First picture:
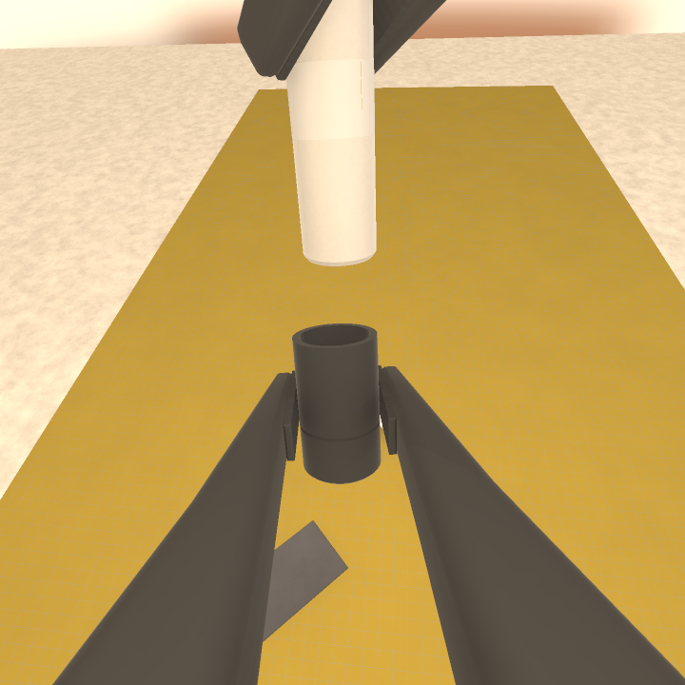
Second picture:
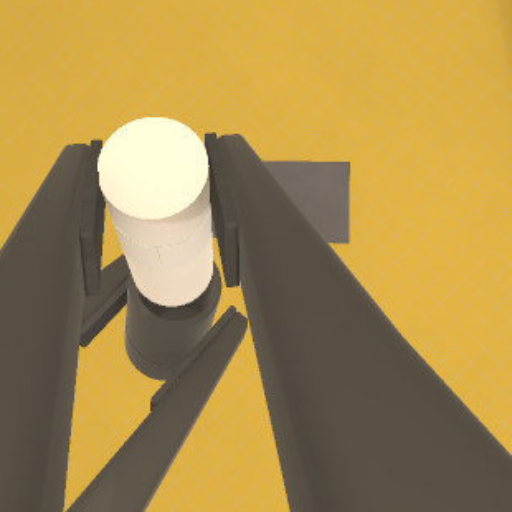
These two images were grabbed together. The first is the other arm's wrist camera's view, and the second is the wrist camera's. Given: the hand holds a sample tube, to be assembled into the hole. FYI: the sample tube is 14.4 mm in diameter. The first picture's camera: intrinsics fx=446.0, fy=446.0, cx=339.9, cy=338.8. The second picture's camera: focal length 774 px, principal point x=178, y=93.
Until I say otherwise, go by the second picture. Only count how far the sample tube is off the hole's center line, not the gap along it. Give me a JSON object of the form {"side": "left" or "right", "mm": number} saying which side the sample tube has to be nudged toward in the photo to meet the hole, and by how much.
{"side": "right", "mm": 0.9}
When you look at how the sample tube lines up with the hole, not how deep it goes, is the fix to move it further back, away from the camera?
Yes
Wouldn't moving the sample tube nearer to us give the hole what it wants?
No
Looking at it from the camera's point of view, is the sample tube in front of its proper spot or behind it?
front
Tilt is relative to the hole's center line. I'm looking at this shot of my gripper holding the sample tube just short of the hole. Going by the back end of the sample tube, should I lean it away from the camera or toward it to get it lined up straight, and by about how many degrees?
Away from the camera, 9°
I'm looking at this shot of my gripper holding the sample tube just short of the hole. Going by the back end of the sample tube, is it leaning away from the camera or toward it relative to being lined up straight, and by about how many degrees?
Toward the camera, 9°
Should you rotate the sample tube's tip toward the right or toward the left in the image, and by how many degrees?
Toward the left, 6°
